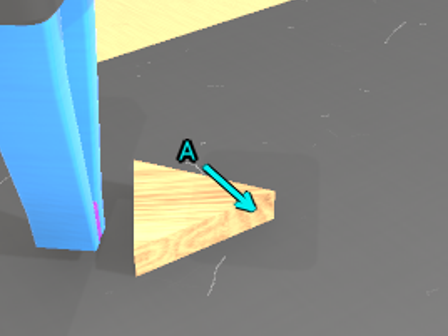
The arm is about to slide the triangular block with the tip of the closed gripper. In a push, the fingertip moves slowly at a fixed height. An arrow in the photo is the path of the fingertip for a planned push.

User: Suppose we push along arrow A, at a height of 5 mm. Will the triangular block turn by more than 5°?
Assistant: Yes
